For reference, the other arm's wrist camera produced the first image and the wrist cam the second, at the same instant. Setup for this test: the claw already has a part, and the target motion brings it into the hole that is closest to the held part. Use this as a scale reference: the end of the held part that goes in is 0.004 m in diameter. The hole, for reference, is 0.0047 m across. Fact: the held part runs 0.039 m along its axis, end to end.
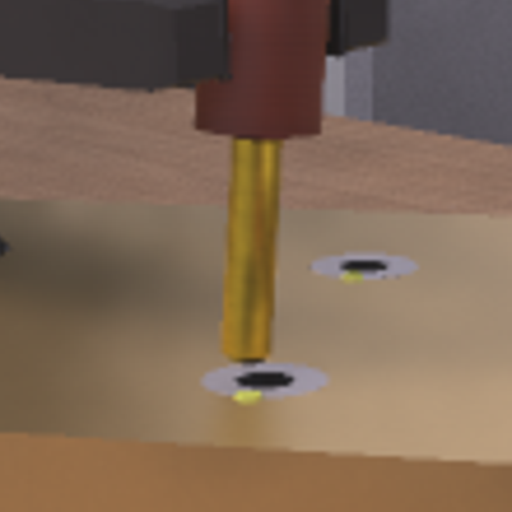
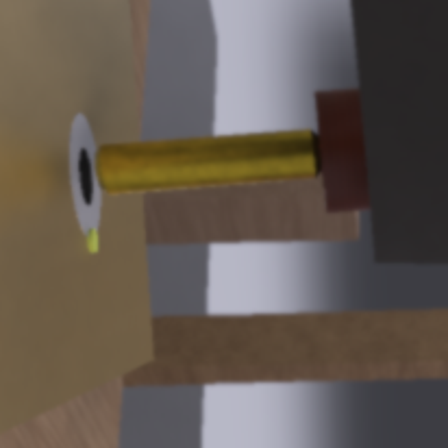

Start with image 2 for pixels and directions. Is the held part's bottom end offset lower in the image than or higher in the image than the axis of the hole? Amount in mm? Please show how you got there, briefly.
Tip at (98, 170), hole at (85, 176)
Gap along the axis ≈ 1.4 mm
Pushed straight in, it lands at (80, 170)
Its miss has a component of 6.5 px toward the top of the picture
Scale that way ≈ 12.69 px/mm
Offset = 6.5 / 12.69 = 0.5 mm
Answer: higher, 0.5 mm
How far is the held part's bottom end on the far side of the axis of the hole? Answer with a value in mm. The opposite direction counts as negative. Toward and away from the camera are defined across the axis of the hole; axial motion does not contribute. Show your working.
Image 2: tip at (98, 170), hole at (85, 176)
Image 1: tip at (245, 360), hole at (264, 380)
Let g be the gap along the axis, d the offset away from image 2's camera, and s the offset downward in image 2
s ≈ -0.5 mm
In image 2 it looks 1.0 mm out along the axis: 0.97 g + 0.23 d = 1.0
In image 1 it looks -1.5 mm across the axis (right is positive): 0.98 d - 0.17 s = -1.5
Solving: g = 1.4 mm, d = -1.6 mm
Answer: -1.6
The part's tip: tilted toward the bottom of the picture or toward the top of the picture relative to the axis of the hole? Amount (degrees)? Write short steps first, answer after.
Tip at (98, 170)
20 mm back along its center line: (344, 151)
If it were straight, that would be at (345, 165)
The difference has a component of 14.7 px toward the top of the picture
At about 12.6 px/mm, that's 14.7 / 12.6 = 1.2 mm
Its rear end leans asin(1.2 / 20) = 3° that way, so its tip points toward the bottom of the picture
Answer: down, 3 deg
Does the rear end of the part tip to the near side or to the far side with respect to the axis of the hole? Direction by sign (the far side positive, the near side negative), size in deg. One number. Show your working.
If it were straight, the part would be seen about 77° from end-on
It's seen about 80° from end-on
Its rear end leans 80 - 77 = 3° to the far side, so its tip points to the near side
Answer: +3
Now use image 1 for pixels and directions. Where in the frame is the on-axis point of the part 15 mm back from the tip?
(255, 169)
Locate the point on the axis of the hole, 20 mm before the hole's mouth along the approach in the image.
(262, 125)
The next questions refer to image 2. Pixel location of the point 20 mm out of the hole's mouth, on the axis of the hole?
(329, 172)
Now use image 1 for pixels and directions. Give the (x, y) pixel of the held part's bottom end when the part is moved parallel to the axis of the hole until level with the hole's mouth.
(245, 378)
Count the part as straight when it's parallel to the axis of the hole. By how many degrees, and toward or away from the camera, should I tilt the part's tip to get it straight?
3 degrees, away from the camera.
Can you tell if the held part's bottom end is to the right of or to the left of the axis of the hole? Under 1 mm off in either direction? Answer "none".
left
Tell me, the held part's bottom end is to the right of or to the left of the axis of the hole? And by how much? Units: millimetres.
left, 1.5 mm
